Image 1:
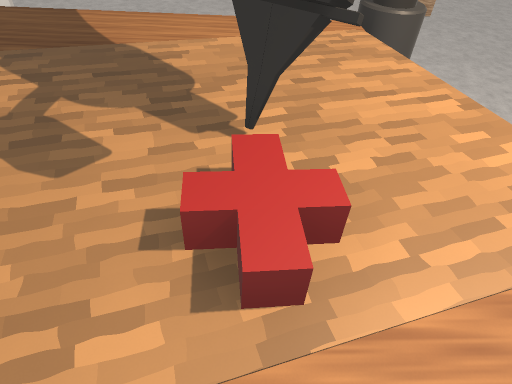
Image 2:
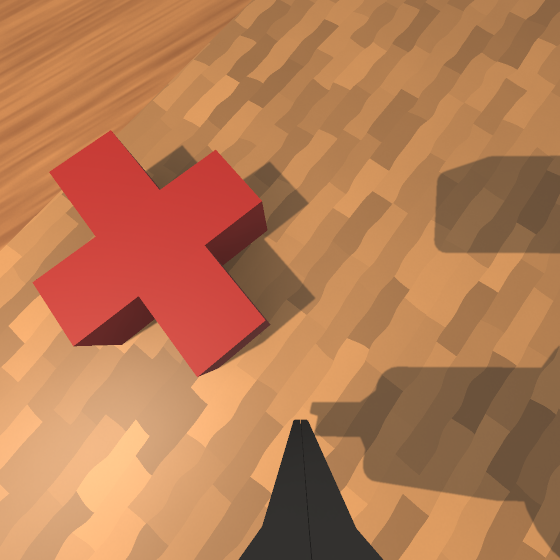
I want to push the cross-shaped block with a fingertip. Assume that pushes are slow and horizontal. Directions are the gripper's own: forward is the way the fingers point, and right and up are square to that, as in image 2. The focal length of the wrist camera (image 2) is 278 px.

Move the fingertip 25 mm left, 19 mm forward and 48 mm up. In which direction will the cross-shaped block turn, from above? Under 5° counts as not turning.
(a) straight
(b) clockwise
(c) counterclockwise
c
